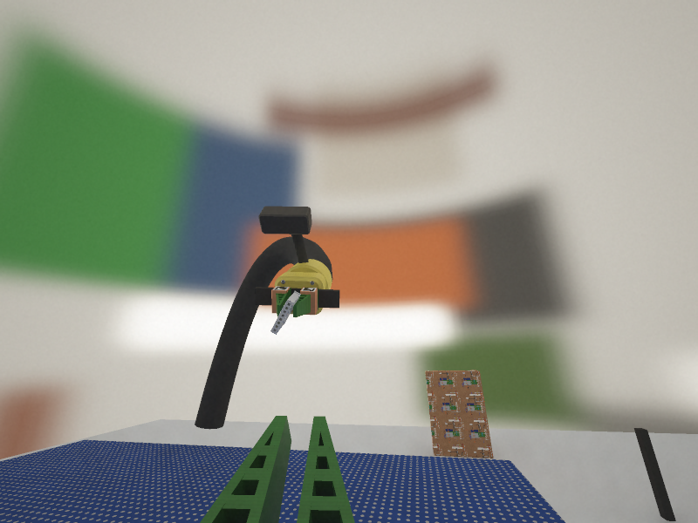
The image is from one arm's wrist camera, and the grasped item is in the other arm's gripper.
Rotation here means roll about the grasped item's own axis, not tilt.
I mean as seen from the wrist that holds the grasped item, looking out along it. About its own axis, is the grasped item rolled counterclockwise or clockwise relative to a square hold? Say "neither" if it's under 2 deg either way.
Counterclockwise
